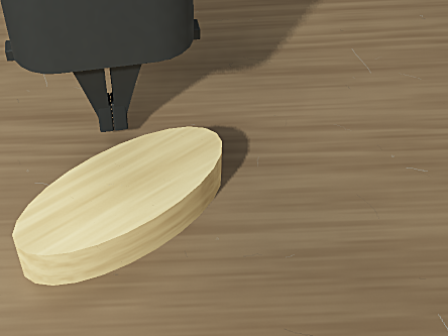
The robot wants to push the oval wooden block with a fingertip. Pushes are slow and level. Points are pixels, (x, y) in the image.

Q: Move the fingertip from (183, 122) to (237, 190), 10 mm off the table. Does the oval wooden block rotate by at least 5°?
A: Yes.
